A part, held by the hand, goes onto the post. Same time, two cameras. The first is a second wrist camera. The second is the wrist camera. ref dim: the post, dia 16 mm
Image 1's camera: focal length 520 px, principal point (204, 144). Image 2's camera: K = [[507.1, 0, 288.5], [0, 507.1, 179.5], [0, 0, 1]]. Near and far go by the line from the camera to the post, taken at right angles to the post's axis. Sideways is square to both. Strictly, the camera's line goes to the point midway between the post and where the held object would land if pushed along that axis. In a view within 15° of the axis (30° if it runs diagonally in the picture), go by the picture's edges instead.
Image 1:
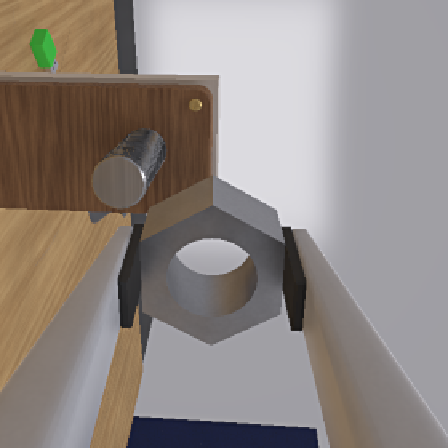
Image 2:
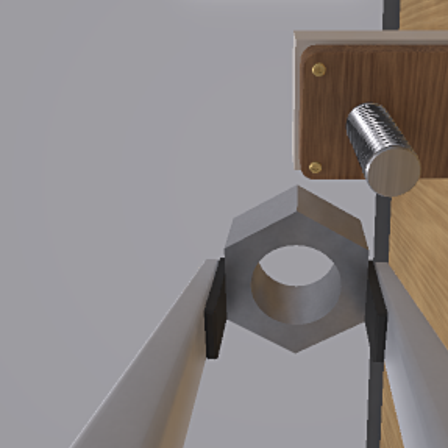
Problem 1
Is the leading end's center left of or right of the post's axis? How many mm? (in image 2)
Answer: left, 27.2 mm

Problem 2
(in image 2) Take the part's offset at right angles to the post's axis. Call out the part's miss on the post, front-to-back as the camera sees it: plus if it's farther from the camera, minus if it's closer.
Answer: -8.8 mm

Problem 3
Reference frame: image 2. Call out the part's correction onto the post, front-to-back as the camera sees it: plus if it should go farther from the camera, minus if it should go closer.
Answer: +8.8 mm

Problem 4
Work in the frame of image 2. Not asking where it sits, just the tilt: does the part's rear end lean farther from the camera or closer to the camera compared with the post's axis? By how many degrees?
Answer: closer, 7 degrees

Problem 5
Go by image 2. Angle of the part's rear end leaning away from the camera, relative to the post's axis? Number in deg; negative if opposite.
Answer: -7
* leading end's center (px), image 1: (212, 240)
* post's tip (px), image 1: (118, 183)
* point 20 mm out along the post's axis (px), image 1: (98, 207)
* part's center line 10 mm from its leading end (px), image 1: (212, 267)
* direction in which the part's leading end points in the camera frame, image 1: [0.02, -0.33, 0.94]
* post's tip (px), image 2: (393, 173)
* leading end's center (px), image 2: (296, 251)
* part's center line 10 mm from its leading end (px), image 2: (296, 276)
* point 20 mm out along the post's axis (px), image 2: (412, 208)
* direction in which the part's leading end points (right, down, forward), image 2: [0.02, -0.33, 0.94]
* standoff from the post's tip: 37.2 mm
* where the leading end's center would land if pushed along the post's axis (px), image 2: (289, 174)
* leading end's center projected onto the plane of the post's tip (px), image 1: (220, 185)

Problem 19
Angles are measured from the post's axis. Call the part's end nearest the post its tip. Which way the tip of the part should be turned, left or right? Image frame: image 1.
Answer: It should be turned to the right.

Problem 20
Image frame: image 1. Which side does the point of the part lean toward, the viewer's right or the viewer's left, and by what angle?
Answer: The viewer's left, 6°
